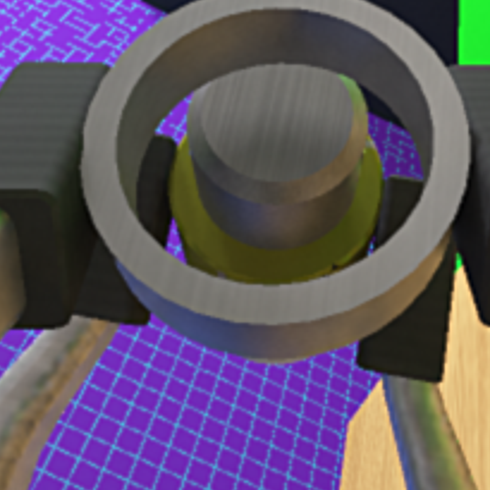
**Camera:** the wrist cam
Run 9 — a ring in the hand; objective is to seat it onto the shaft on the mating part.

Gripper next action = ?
Swing the ring's rear end 2.9 degrees right and 3.4 degrees toward the camera, pivoting on its leading end. Move the ring 13.5 mm away from the camera. Then push it straight on.
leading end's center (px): [279, 181]
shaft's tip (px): [277, 111]
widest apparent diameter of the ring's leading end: 352 px
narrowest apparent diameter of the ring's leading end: 316 px
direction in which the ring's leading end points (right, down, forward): [0.02, 0.59, 0.81]
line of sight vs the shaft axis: 28.5 degrees
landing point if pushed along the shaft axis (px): [279, 218]
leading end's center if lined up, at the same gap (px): [277, 67]
